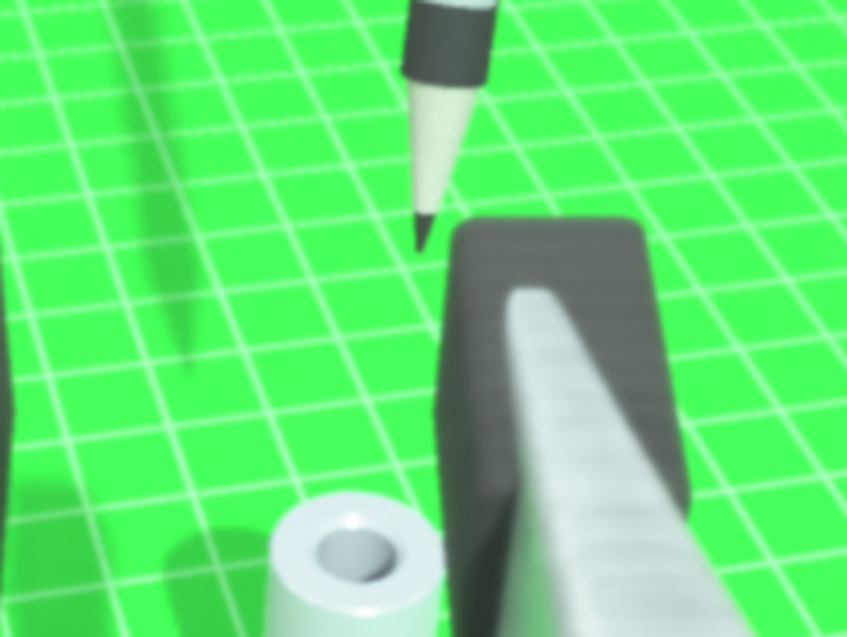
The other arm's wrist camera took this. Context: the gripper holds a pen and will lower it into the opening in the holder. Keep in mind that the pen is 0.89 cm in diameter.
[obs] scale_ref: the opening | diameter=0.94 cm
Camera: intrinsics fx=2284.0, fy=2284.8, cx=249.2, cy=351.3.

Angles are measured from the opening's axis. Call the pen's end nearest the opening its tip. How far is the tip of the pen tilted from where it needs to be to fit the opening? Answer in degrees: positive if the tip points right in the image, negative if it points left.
-2°

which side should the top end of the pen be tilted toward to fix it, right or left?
left

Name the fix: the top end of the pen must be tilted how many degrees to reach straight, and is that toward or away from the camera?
20 degrees toward the camera

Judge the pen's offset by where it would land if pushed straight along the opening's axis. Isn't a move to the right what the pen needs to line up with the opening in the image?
No

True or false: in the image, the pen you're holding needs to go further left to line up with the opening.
True

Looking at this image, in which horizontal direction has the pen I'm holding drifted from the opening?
To the right.
